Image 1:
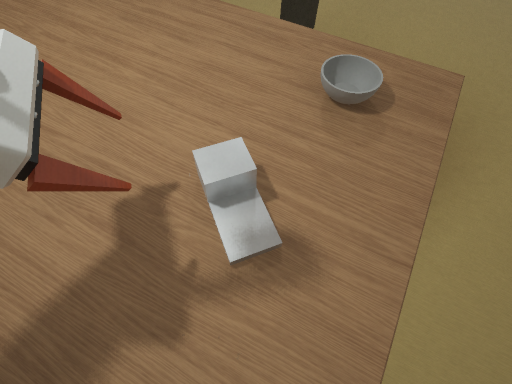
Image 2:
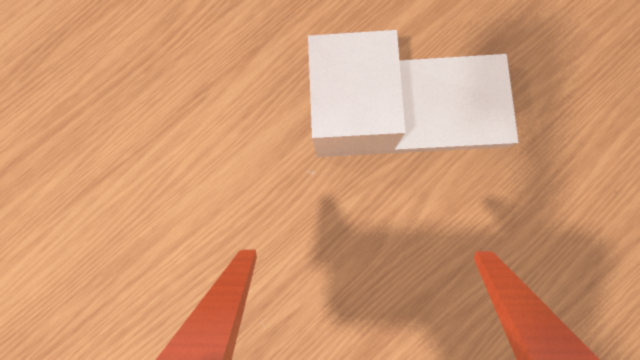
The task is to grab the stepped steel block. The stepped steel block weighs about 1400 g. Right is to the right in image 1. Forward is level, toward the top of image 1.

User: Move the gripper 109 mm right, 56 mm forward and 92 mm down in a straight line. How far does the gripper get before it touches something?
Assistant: About 130 mm
